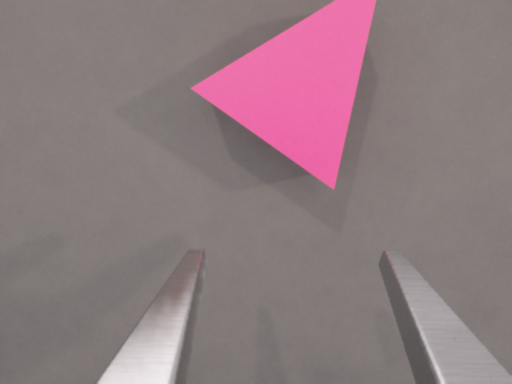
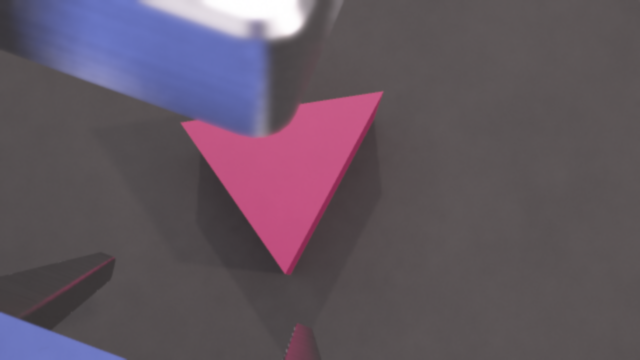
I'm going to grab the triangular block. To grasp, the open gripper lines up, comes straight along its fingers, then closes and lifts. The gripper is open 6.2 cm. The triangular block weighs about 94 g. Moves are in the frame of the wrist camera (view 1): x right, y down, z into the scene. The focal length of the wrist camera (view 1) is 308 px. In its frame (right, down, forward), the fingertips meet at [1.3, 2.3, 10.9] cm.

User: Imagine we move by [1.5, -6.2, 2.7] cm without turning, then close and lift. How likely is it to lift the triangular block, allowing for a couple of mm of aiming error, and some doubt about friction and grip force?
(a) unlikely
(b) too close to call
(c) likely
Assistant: a

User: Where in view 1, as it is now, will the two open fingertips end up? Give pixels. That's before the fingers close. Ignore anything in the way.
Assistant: [248, 104] and [388, 103]

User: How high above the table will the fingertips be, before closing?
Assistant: 2.7 cm
